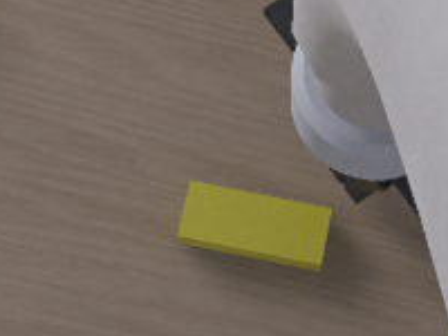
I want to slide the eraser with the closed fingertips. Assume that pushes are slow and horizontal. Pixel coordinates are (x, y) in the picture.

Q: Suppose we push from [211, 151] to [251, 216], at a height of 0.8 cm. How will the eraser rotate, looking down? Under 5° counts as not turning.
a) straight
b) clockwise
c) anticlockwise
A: c
